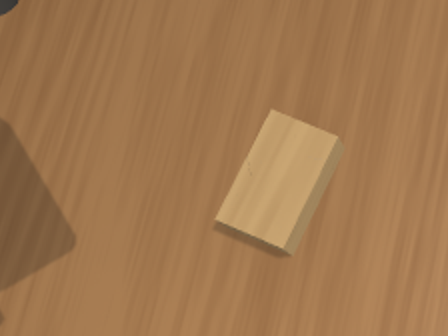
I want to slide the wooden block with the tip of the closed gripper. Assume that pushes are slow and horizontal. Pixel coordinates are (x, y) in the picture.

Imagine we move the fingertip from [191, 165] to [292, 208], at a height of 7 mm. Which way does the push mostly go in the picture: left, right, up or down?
right

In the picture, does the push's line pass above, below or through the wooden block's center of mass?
Below it

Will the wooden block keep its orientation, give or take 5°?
No
